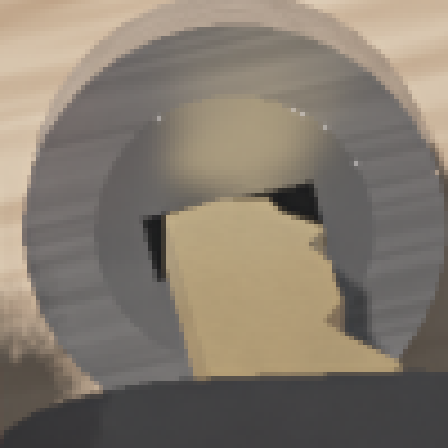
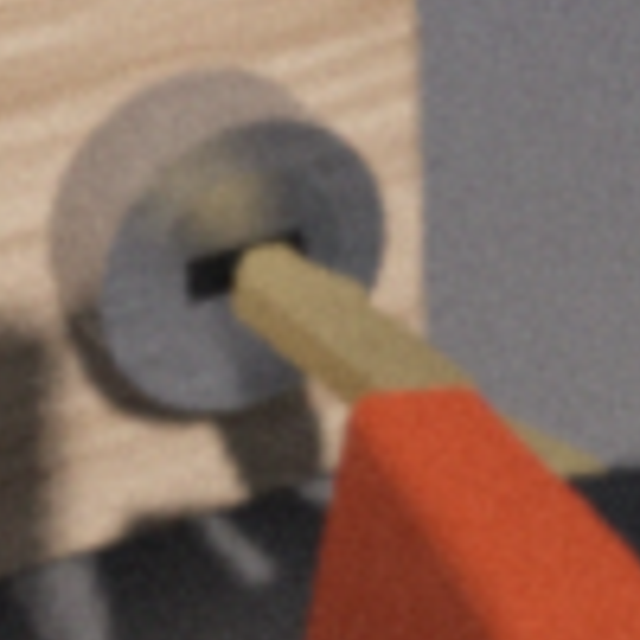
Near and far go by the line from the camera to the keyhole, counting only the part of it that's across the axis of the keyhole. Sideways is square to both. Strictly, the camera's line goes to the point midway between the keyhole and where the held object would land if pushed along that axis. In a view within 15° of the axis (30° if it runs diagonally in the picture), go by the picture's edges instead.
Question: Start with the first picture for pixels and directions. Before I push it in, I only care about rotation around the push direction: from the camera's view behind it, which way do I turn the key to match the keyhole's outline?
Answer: Counterclockwise

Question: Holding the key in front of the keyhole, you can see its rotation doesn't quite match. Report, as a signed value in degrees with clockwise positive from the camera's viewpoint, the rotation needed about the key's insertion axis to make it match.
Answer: -12 degrees

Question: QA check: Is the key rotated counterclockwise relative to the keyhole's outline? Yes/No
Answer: No

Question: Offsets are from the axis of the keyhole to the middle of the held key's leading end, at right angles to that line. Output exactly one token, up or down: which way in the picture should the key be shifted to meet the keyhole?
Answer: down

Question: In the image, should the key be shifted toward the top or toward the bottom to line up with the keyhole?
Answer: Toward the bottom

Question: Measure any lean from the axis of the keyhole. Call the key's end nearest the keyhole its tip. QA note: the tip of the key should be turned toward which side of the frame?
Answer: Right
